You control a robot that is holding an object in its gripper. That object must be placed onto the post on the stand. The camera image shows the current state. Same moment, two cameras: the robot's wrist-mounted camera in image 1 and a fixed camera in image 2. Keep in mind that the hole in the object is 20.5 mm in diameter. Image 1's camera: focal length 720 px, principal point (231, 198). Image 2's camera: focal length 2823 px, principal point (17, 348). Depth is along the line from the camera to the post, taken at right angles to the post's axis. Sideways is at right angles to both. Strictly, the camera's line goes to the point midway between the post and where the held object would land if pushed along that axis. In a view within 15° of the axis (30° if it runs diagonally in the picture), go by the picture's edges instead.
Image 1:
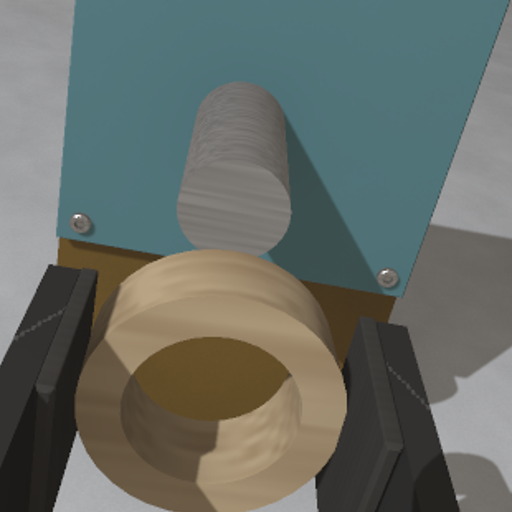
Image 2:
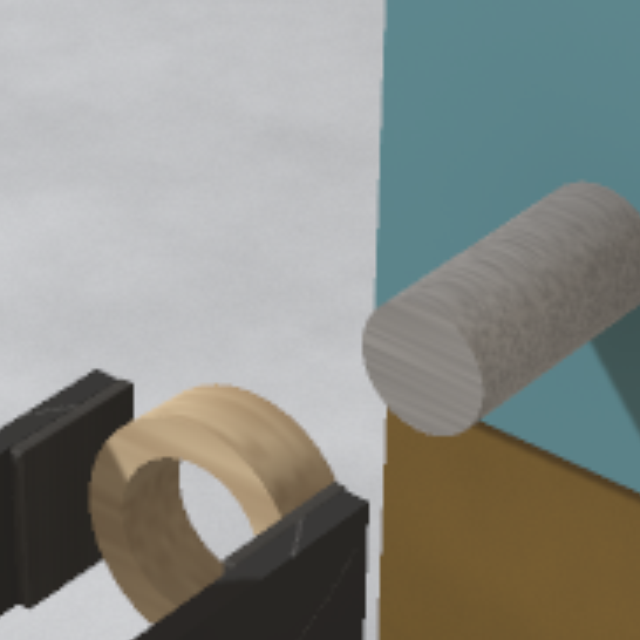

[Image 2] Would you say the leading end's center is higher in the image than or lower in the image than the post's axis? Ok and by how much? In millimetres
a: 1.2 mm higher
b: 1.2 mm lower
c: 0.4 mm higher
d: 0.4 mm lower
b
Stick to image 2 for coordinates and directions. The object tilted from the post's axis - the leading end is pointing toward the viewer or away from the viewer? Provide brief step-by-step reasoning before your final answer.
If it were straight, the object would be seen about 52° from end-on
It's seen about 46° from end-on
Its tail end leans 52 - 46 = 6° toward the viewer, so its leading end points away from the viewer
Answer: Away
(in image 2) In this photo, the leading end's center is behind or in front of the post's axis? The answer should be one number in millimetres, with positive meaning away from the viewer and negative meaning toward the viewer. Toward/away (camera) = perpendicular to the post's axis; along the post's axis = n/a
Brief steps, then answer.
Image 2: leading end at (246, 502), post at (421, 368)
Image 1: leading end at (211, 356), post at (233, 212)
Let g be the gap along the axis, d the offset away from image 2's camera, and s the offset downward in image 2
s ≈ 1.2 mm
In image 2 it looks 26.1 mm out along the axis: 0.74 g + 0.68 d = 26.1
In image 1 it looks -1.5 mm across the axis (right is positive): -0.74 d + 0.67 s = -1.5
Solving: g = 32.4 mm, d = 3.1 mm
Answer: 3.1
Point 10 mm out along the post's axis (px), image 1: (231, 243)
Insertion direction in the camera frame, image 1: [0.04, -0.46, 0.89]
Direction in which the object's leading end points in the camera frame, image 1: [-0.03, -0.39, 0.92]
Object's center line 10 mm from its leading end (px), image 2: (194, 535)
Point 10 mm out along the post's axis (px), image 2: (372, 402)
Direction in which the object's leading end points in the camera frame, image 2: [0.66, -0.35, 0.66]
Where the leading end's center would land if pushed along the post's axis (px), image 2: (413, 386)
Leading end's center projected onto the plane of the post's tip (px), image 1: (223, 226)
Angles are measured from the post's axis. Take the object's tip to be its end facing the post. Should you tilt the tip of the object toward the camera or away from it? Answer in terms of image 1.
toward
